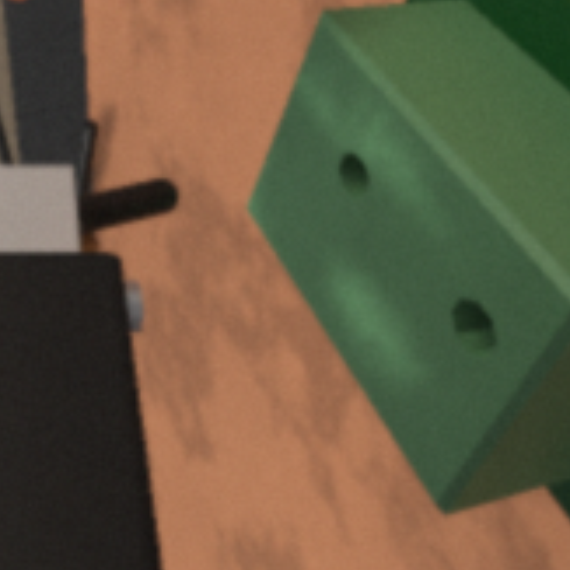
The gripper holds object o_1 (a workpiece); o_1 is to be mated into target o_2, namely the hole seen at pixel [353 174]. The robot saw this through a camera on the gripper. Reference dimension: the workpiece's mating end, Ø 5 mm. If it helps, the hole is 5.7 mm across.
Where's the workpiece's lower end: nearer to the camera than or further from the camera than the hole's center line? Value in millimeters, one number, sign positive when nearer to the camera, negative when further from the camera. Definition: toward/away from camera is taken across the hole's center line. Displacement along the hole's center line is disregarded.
-17.7
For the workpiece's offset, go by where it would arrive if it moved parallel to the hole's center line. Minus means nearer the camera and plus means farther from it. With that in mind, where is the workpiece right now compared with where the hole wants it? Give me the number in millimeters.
+17.7 mm
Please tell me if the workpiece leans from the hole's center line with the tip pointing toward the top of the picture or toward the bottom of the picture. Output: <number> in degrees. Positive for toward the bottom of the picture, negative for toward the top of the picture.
-5
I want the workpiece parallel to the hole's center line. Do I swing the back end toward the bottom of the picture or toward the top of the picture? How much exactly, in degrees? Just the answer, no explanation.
5 degrees up
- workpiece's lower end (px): (176, 192)
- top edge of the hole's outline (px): (348, 152)
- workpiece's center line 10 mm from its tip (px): (112, 207)
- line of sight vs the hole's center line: 53 degrees
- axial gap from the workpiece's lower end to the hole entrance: 16.4 mm
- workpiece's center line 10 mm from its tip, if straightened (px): (111, 201)
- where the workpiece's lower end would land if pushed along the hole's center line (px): (277, 178)
